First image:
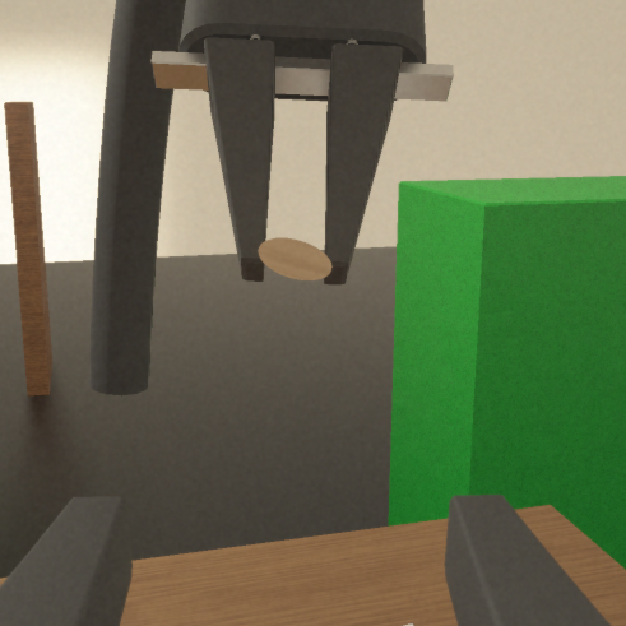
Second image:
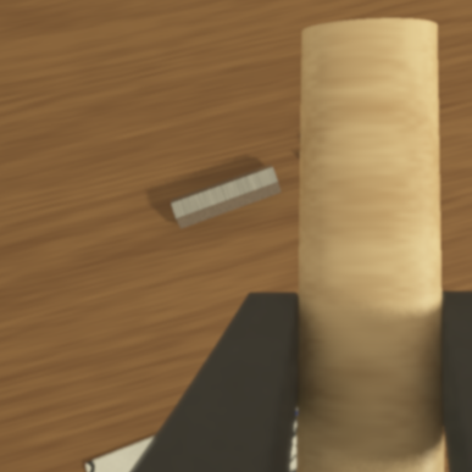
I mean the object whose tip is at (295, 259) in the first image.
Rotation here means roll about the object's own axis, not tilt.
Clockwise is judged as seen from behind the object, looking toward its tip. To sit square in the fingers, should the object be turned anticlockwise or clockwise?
clockwise
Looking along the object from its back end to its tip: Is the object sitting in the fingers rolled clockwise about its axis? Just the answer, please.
no
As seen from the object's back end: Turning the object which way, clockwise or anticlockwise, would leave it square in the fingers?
clockwise
